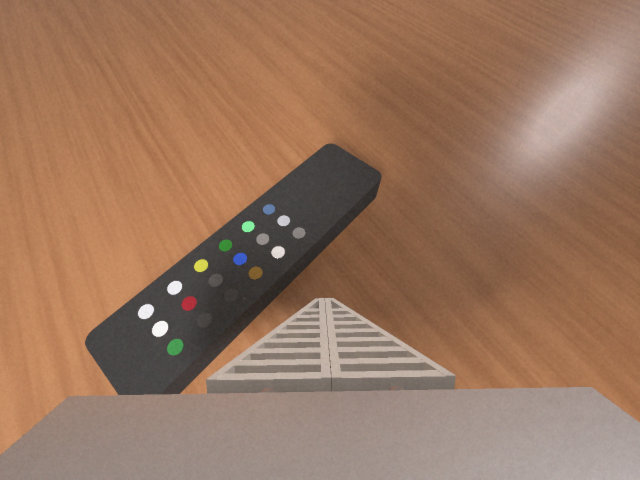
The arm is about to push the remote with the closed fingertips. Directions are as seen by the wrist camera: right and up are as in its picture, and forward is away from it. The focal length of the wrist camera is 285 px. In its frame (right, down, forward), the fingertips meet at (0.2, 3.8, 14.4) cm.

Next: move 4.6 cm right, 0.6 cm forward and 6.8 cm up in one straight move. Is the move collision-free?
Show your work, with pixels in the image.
Path of the gripper's tip: (324, 314) to (411, 182)
Height above the table: 1.0 cm to 3.8 cm
Nothing is in the way.
Answer: Yes.

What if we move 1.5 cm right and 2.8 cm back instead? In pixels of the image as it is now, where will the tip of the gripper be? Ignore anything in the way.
(362, 332)

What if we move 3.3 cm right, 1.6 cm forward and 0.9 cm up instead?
(382, 290)

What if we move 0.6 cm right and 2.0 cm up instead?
(335, 274)
